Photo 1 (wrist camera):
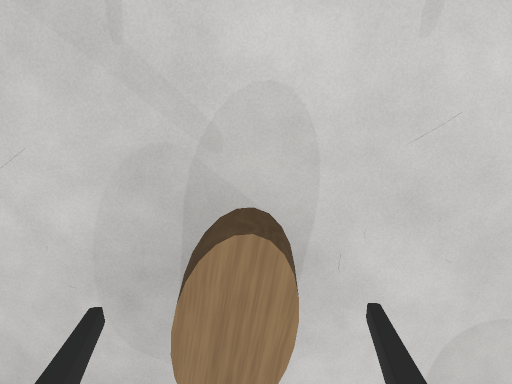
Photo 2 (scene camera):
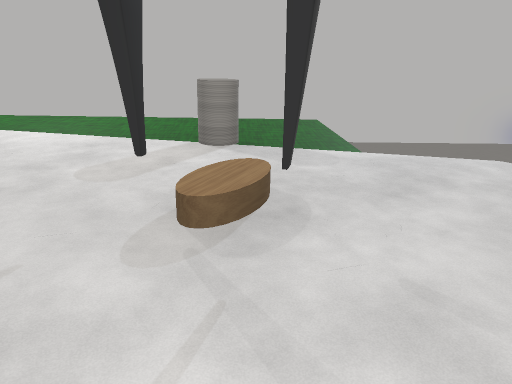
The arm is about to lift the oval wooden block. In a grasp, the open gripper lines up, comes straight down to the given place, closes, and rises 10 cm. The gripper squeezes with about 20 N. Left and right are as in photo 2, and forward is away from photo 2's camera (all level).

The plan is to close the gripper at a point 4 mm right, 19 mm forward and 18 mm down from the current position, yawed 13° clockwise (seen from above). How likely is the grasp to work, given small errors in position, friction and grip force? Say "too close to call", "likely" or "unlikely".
too close to call
